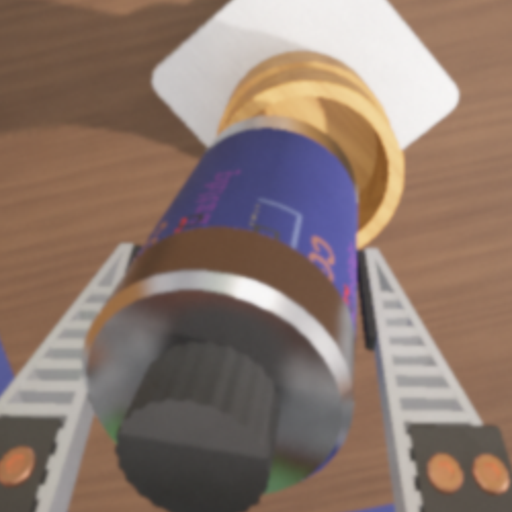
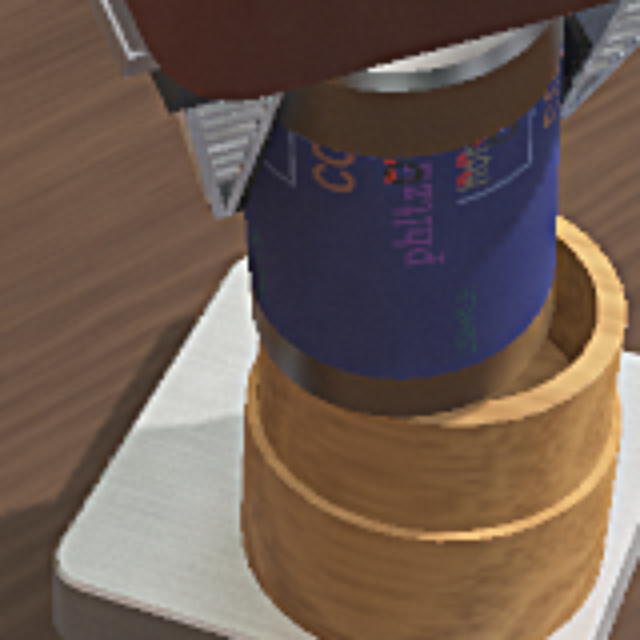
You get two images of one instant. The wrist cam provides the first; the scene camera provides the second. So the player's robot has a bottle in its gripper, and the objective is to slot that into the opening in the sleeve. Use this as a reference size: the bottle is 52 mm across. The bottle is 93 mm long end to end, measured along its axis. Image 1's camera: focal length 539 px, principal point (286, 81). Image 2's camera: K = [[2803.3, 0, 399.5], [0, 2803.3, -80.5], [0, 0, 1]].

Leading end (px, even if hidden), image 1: (277, 187)
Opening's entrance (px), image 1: (308, 175)
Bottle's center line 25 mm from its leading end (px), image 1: (264, 229)
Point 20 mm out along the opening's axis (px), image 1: (311, 199)
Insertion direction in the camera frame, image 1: [-0.01, -0.20, 0.98]
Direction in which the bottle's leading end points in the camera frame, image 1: [0.13, -0.29, 0.95]
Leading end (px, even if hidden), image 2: (402, 303)
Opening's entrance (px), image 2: (444, 295)
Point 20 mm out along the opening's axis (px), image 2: (452, 206)
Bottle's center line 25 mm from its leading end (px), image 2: (400, 206)
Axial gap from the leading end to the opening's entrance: 4 mm
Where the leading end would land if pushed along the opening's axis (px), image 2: (401, 321)
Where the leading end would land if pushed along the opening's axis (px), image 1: (277, 182)
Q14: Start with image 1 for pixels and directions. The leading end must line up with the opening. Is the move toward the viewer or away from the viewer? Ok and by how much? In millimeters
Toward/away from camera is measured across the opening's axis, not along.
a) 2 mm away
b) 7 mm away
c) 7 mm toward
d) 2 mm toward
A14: d
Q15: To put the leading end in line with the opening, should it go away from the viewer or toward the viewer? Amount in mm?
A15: 2 mm toward
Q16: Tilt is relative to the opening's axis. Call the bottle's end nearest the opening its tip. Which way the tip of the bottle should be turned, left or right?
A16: It should be turned to the left.
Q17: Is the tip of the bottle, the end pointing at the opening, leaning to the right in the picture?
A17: Yes
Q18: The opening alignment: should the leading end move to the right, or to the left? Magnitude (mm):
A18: 10 mm right
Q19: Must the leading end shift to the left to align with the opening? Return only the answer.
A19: No
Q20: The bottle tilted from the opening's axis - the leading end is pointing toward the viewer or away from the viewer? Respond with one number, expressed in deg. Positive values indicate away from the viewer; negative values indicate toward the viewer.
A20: -5
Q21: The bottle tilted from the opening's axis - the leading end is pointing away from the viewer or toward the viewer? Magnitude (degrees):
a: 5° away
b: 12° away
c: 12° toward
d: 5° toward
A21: d
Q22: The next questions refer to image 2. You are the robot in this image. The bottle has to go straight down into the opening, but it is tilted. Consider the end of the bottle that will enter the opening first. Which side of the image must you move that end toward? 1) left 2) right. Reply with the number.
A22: 1
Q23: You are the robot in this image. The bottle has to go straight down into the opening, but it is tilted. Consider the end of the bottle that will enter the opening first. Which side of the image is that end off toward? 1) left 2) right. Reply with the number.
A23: 2
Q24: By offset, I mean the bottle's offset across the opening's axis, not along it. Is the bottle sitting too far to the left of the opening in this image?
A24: Yes
